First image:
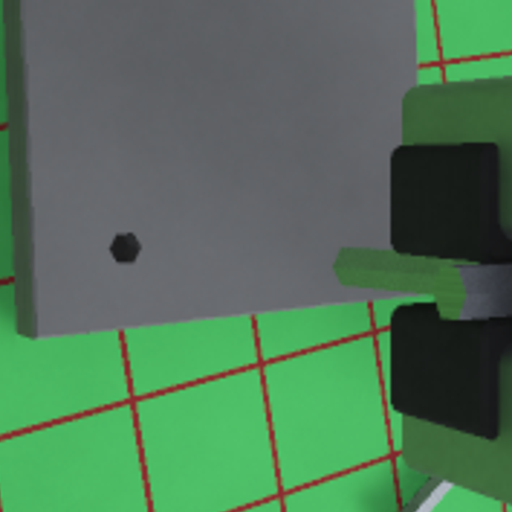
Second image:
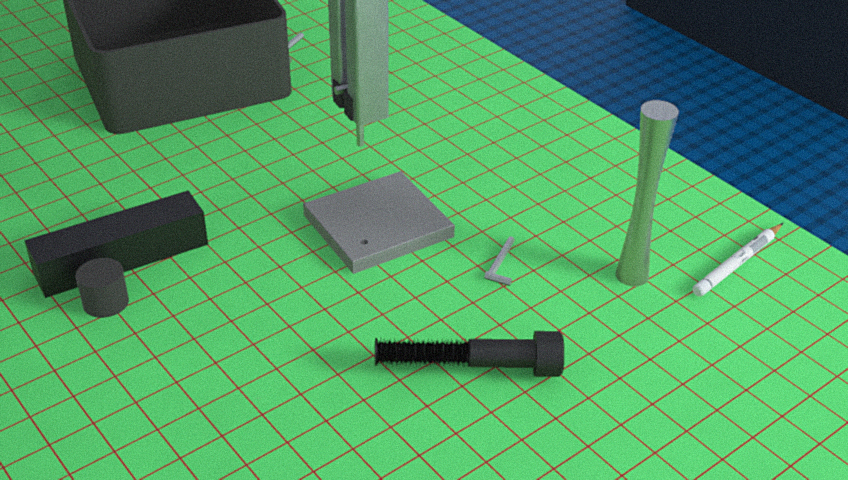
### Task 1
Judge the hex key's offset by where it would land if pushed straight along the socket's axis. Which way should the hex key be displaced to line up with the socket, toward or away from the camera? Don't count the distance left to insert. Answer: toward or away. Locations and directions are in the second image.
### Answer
toward
